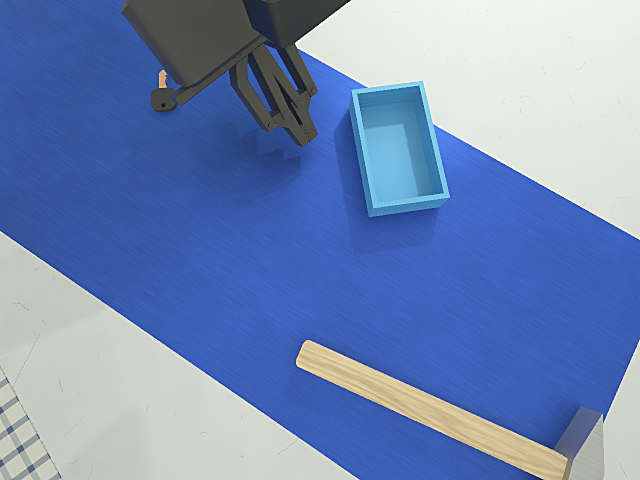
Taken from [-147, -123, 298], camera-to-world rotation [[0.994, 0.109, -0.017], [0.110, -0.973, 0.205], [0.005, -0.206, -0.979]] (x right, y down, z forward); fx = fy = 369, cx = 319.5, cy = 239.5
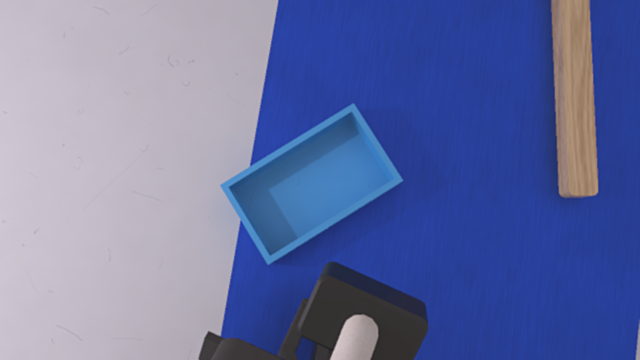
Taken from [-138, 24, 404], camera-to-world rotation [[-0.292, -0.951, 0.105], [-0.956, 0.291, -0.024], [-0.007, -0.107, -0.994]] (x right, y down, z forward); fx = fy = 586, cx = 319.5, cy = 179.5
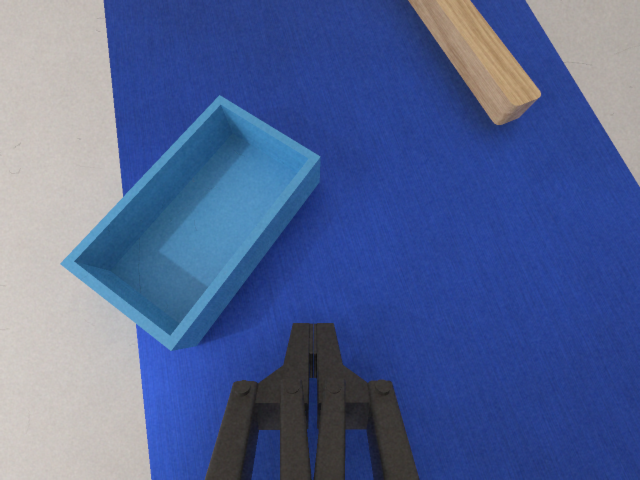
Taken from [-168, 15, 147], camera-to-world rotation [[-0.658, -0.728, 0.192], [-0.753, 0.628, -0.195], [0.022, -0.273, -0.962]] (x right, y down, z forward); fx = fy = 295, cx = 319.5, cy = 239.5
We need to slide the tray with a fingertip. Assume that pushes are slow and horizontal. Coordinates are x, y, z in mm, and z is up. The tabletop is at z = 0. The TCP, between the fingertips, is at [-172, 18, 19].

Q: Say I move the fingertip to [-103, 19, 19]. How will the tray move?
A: It slides along with almost no turn.
